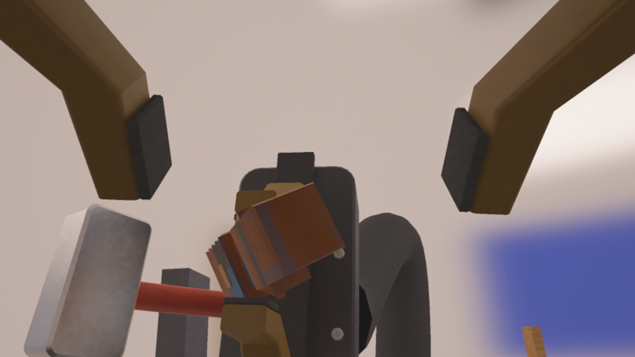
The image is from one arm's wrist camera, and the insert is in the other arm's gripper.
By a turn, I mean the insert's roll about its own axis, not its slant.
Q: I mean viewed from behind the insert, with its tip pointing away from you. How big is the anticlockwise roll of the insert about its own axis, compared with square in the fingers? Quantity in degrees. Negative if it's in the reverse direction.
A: -31
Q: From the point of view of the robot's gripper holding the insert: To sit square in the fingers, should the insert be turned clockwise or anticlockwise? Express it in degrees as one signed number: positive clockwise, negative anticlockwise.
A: -31
